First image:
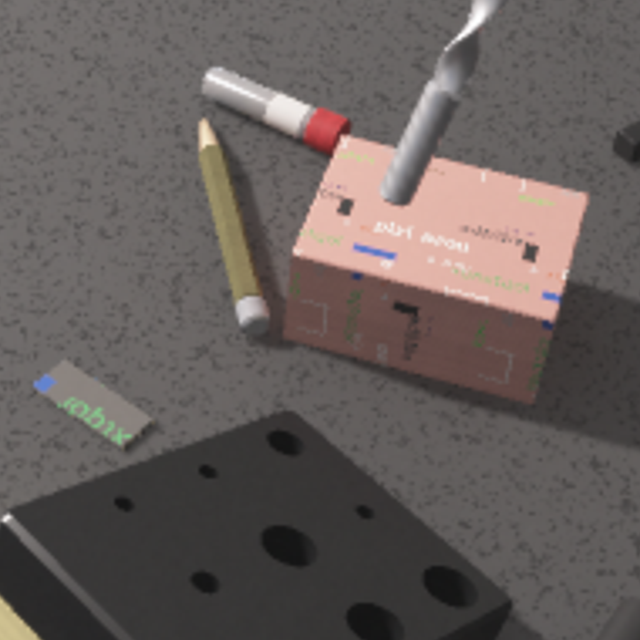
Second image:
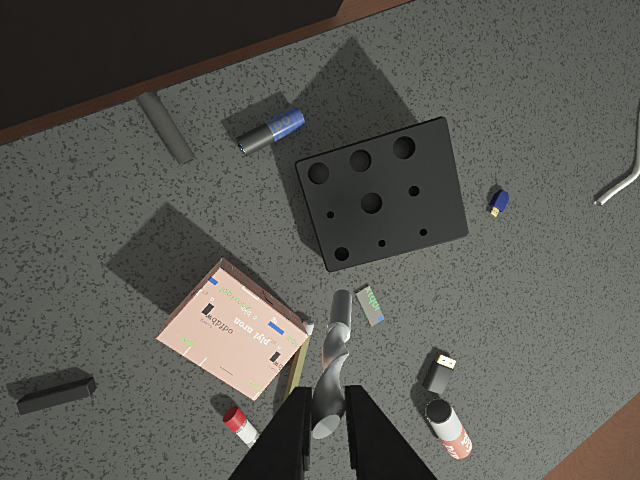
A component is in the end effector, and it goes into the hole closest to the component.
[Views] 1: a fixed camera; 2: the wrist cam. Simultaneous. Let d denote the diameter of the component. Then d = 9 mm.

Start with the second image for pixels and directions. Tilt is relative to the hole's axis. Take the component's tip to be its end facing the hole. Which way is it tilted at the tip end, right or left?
right

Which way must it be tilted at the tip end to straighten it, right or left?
left

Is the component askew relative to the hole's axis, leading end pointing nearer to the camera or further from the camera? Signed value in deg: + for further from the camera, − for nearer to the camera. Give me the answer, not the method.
-0.2

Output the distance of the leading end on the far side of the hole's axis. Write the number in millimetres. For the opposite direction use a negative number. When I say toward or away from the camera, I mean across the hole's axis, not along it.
-1.6
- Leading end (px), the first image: (393,198)
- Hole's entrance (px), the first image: (285,443)
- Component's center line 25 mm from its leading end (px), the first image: (434,112)
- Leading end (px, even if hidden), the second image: (342,297)
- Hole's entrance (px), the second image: (341,254)
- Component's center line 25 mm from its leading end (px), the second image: (339,324)
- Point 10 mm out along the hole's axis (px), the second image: (341,257)
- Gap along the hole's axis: 81.3 mm
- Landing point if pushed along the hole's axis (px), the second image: (341,252)
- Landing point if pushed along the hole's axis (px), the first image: (289,446)

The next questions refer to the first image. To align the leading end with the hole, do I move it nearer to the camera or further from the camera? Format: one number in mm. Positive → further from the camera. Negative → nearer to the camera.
1.0

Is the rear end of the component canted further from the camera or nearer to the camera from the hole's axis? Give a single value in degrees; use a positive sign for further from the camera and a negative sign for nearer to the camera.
2.6

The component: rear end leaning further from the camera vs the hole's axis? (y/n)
Yes

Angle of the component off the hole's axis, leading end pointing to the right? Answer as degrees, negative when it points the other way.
-2.4

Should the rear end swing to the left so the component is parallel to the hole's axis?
Yes
